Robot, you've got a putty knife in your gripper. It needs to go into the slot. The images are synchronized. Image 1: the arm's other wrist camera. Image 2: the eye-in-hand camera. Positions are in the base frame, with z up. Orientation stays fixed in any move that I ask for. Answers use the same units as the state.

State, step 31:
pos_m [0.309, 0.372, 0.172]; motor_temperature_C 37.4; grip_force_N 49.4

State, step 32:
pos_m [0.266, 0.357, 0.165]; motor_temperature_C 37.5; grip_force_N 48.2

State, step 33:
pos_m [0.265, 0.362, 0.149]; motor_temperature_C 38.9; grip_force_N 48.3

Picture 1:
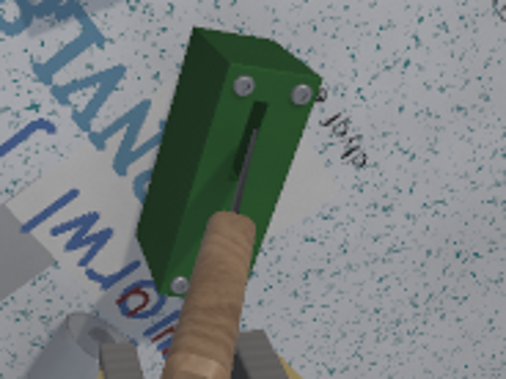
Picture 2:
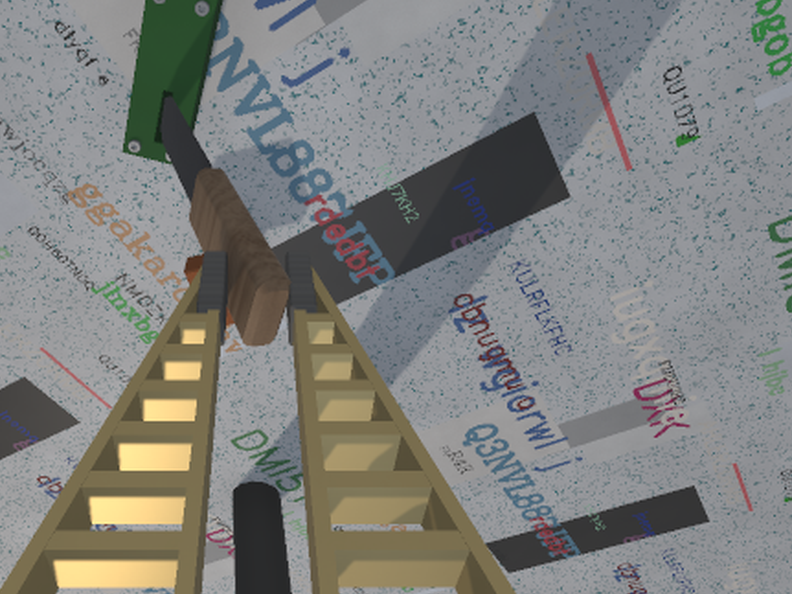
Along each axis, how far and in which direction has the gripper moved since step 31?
[-0.044, -0.010, -0.023]
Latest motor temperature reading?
38.9 C
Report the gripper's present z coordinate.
0.149
